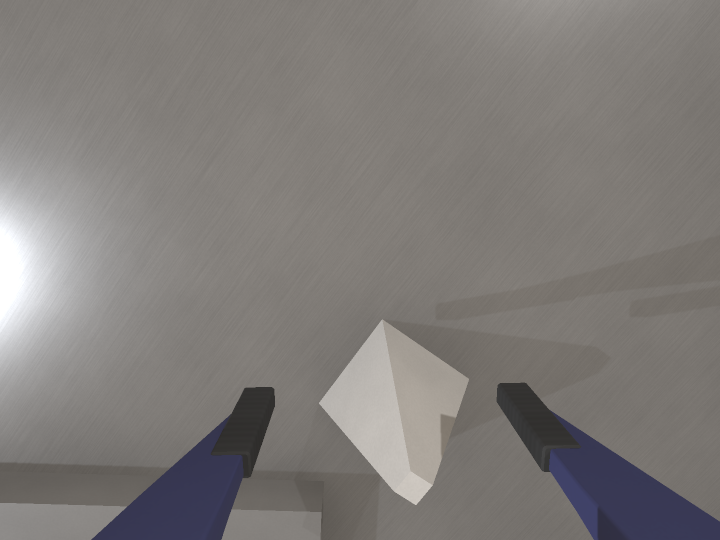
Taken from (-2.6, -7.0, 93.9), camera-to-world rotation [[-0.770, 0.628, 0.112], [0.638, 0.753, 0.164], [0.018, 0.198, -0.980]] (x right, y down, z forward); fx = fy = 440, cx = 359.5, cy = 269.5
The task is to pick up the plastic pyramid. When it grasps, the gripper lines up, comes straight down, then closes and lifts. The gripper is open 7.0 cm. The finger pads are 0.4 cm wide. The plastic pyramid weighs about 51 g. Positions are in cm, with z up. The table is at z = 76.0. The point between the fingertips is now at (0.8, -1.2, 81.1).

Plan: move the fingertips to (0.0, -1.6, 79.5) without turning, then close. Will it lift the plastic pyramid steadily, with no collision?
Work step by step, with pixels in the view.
Open fingertips: (290, 353) and (491, 350)
Their height above the table: 3.5 cm
Way in: clear.
Between the pads: nothing. They close 1.3 cm to the side of it.
Answer: No.

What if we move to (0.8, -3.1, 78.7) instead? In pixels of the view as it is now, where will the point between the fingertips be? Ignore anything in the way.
(349, 328)

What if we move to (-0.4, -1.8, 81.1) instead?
(402, 360)

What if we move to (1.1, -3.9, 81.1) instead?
(324, 340)
